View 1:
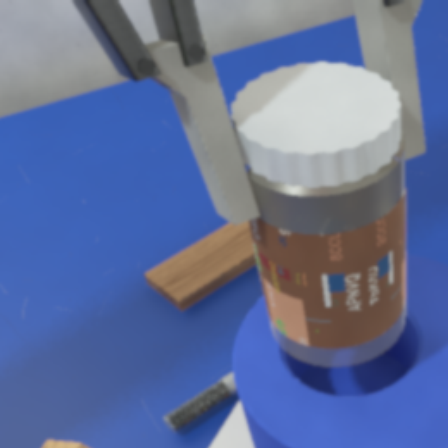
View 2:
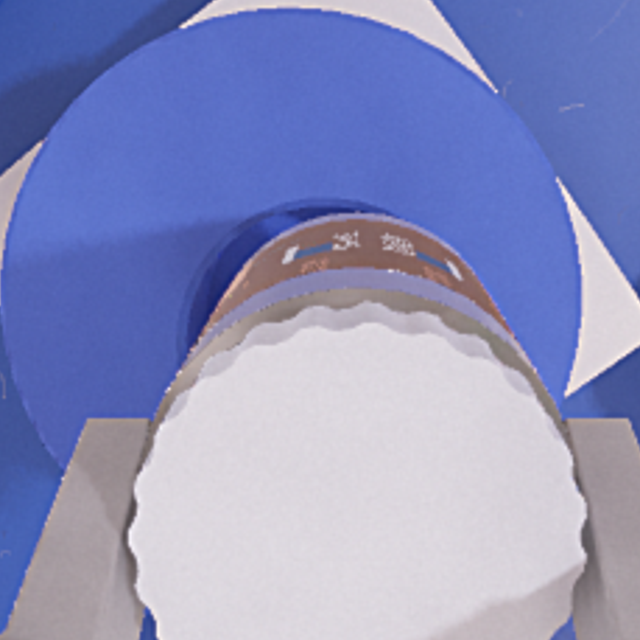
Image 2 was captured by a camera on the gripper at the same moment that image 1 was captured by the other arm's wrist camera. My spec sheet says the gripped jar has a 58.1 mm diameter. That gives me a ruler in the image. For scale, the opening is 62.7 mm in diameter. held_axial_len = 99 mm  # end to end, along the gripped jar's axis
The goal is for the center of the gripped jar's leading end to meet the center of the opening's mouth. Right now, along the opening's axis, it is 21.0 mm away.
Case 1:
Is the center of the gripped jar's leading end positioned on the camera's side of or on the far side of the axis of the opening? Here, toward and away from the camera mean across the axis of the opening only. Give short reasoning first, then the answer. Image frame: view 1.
View 1: leading end at (338, 319), opening at (351, 340)
View 2: leading end at (356, 354), opening at (325, 347)
Let g be the gap along the axis, d the offset away from view 1's camera, and s the offset to the right in view 1
s ≈ -4.7 mm
In view 1 it looks 9.7 mm out along the axis: 0.68 g + 0.73 d + 0.01 s = 9.7
In view 2 it looks 0.6 mm out along the axis: 0.23 g + 0.92 d - 0.33 s = 0.6
Solving: g = 21.1 mm, d = -6.3 mm
Answer: Camera's side
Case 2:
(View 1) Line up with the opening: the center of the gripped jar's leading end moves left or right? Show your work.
Leading end at (338, 319), opening at (351, 340)
Gap along the axis ≈ 21.0 mm
Pushed straight in, it lands at (342, 351)
Its miss has a component of 10.2 px left
Scale that way ≈ 2.18 px/mm
Offset = 10.2 / 2.18 = 4.7 mm
Answer: Right
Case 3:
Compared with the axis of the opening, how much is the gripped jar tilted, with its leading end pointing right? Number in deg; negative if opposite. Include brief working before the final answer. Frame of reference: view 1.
Leading end at (338, 319)
50 mm back along its center line: (328, 225)
If it were straight, that would be at (328, 225)
The difference has a component of 0.0 px right
At about 2.65 px/mm, that's 0.0 / 2.65 = 0.0 mm
Its rear end leans asin(0.0 / 50) = 0° that way
Answer: 0
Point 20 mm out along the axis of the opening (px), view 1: (348, 309)
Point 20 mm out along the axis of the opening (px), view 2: (322, 370)
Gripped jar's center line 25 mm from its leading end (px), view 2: (357, 387)
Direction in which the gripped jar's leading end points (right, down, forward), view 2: [0.00, -0.35, 0.94]
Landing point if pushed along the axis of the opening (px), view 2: (356, 331)
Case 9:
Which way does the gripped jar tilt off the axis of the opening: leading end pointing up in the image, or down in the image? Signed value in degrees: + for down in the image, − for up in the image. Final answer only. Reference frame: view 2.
0
